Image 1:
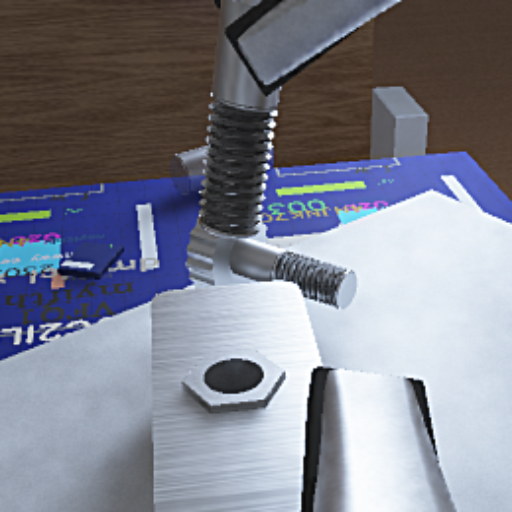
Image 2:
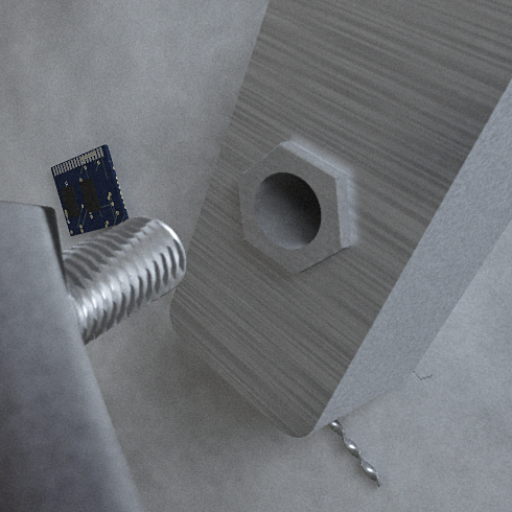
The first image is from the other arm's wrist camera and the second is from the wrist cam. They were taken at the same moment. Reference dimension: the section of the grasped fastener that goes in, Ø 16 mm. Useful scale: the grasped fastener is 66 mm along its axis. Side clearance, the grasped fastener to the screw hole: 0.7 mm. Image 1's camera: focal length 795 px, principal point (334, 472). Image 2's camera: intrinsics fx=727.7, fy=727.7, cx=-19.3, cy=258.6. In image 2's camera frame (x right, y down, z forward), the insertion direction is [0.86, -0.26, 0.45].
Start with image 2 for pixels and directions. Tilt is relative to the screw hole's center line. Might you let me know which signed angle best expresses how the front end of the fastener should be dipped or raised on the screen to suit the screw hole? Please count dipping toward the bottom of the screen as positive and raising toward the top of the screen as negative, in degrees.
+6.6°

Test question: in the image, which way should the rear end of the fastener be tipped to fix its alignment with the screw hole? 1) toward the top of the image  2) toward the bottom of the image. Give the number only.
1

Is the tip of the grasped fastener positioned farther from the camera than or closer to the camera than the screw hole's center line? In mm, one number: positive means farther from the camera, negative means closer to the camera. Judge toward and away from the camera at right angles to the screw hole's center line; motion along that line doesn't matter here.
-5

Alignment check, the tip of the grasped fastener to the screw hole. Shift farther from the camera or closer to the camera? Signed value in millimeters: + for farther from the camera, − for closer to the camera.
5

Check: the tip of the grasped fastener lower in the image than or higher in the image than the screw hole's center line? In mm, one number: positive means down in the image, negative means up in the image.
-1

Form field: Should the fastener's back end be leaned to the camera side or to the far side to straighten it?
The back end should be leaned 11.3° to the far side.

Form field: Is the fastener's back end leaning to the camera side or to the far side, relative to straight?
The back end leans 11.3° to the camera side.

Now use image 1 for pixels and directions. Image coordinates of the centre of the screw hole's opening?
(233, 375)

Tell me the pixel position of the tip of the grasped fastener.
(228, 227)

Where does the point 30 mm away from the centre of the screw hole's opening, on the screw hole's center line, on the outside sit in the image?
(223, 282)

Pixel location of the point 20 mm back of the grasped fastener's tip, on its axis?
(238, 147)

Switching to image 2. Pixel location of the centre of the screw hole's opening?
(286, 210)

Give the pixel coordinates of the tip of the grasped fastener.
(151, 254)

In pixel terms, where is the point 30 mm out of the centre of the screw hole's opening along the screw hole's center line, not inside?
(187, 244)

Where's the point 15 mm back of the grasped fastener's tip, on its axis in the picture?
(103, 280)

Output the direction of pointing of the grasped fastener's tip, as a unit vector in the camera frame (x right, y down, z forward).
[0.72, -0.32, 0.62]

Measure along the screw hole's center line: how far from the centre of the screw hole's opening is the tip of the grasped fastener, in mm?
43 mm

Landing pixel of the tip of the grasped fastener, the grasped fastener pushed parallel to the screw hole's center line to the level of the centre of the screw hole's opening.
(302, 202)

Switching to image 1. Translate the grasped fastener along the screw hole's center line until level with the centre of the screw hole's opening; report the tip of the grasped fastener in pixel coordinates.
(241, 367)
